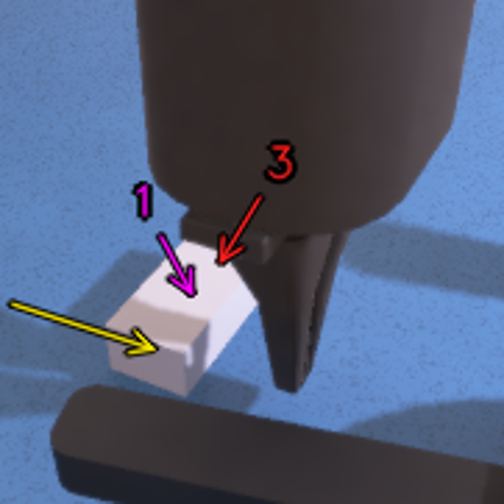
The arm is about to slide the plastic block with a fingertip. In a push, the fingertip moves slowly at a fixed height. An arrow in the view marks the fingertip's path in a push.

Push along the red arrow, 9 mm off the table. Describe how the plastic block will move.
It slides along with almost no turn.
